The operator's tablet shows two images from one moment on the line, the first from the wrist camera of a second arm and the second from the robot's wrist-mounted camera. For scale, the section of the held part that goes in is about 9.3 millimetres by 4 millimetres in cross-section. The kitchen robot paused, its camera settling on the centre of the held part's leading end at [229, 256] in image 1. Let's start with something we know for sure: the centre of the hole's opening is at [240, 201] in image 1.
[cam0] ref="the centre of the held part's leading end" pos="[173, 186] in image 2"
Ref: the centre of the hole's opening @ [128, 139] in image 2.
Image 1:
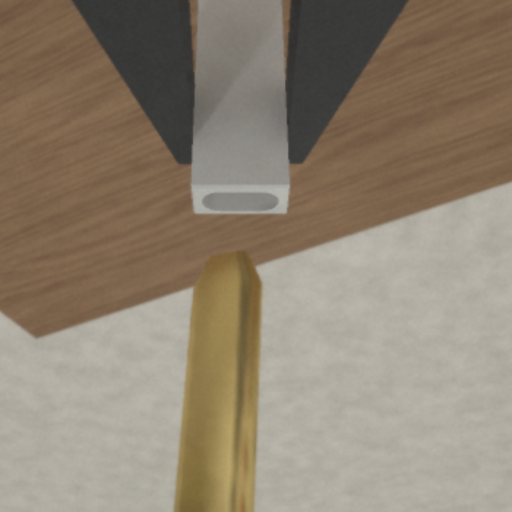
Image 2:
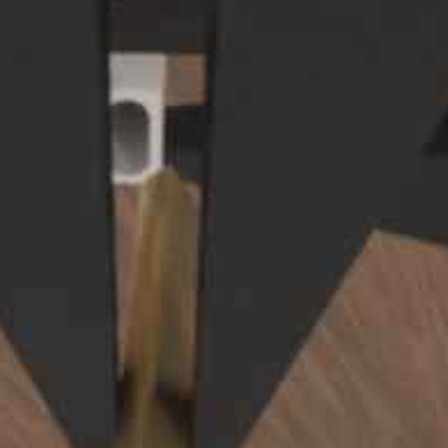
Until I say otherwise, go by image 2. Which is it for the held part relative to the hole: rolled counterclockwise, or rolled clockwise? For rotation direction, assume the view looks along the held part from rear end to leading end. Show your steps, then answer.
Across its leading end, its midline runs from [164, 191] to [183, 182]
Matched to the hole, that would run from [163, 186] to [184, 187]
So it's rolled about 32° counterclockwise
Final answer: counterclockwise

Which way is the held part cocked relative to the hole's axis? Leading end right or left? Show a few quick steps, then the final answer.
Leading end at [173, 186]
30 mm back along its center line: [160, 366]
If it were straight, that would be at [168, 379]
The difference has a component of 9.0 px left
At about 10.42 px/mm, that's 9.0 / 10.42 = 0.9 mm
Its rear end leans asin(0.9 / 30) = 2° that way, so its leading end points right
Final answer: right

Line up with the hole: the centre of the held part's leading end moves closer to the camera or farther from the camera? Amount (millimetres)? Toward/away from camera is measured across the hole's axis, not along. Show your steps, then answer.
Image 2: leading end at [173, 186], hole at [128, 139]
Image 1: leading end at [229, 256], hole at [240, 201]
Let g be the gap along the axis, d the offset away from image 2's camera, and s the offset to the right in image 2
s ≈ 5.5 mm
In image 2 it looks 4.7 mm out along the axis: 0.57 g + 0.82 d - 0.03 s = 4.7
In image 1 it looks 6.8 mm out along the axis: 0.88 g + 0.02 d - 0.48 s = 6.8
Solving: g = 10.8 mm, d = -1.5 mm
Final answer: 1.5 mm farther

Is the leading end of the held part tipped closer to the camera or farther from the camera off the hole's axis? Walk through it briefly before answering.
If it were straight, the held part would be seen about 37° from end-on
It's seen about 34° from end-on
Its rear end leans 37 - 34 = 3° closer to the camera, so its leading end points farther from the camera
Final answer: farther
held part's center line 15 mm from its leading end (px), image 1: [221, 380]
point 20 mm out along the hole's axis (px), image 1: [240, 344]
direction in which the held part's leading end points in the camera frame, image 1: [0.06, -0.86, 0.51]
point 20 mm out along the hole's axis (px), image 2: [120, 248]
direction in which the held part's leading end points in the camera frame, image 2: [0.05, -0.75, 0.65]
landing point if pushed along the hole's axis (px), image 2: [175, 130]
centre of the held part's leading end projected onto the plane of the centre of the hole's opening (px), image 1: [230, 181]
